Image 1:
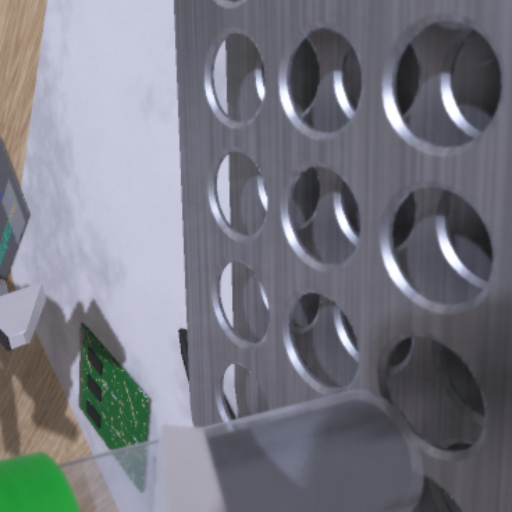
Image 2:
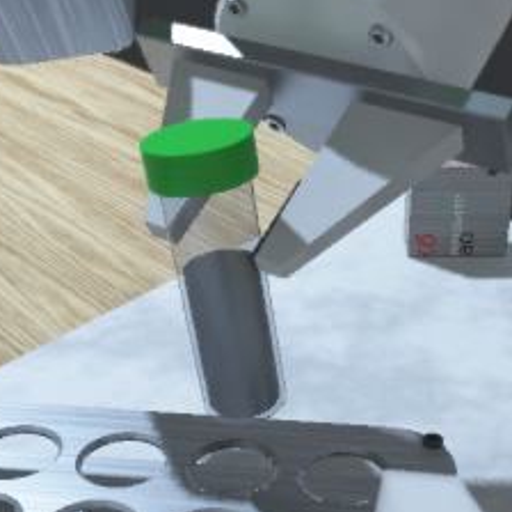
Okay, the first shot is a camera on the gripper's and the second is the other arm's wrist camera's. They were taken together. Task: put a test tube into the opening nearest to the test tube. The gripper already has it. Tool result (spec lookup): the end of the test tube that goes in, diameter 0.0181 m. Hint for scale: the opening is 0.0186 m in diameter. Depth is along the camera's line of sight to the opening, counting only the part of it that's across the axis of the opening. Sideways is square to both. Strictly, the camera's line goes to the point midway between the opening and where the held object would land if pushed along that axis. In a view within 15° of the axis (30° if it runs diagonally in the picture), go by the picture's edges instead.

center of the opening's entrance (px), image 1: x=428, y=394
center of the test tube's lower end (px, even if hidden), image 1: x=376, y=451
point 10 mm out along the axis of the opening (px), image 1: x=386, y=414
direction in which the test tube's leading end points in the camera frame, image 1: [0.85, -0.01, 0.53]
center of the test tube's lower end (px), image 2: x=246, y=404
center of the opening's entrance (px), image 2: x=232, y=466
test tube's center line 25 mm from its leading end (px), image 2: x=227, y=300
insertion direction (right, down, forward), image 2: [-0.01, 0.87, 0.49]
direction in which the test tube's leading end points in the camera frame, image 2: [0.12, 0.87, 0.48]
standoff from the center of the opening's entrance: 15.0 mm
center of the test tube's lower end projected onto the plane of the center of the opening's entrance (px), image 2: x=248, y=460
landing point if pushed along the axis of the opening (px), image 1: x=441, y=419
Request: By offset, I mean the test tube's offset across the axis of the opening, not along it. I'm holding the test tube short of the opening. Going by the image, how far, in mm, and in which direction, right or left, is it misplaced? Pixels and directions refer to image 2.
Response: 3.5 mm, right
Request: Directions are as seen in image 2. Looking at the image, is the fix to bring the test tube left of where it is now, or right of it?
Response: The fix is to bring it left.
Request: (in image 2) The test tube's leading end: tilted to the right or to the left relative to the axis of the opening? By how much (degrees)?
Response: 7° right
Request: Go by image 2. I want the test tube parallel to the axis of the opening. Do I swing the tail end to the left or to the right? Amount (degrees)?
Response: 7° right
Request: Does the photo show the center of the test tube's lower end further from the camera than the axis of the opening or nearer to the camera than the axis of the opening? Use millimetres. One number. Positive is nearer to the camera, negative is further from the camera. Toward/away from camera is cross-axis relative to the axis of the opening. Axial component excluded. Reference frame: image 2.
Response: -1.8
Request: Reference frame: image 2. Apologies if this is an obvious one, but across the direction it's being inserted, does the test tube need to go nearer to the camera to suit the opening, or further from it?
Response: nearer
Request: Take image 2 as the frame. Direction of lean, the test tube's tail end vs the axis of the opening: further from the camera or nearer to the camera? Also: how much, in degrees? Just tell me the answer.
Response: 2° further
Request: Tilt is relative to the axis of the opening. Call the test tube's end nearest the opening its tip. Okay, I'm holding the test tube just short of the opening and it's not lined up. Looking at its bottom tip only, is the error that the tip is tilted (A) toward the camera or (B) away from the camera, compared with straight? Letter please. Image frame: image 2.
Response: A
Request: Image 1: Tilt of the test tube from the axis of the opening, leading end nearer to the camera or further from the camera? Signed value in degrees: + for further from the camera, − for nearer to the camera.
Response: 5
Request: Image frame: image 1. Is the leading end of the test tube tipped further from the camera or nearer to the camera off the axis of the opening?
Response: further
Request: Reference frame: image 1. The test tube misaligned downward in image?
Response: Yes
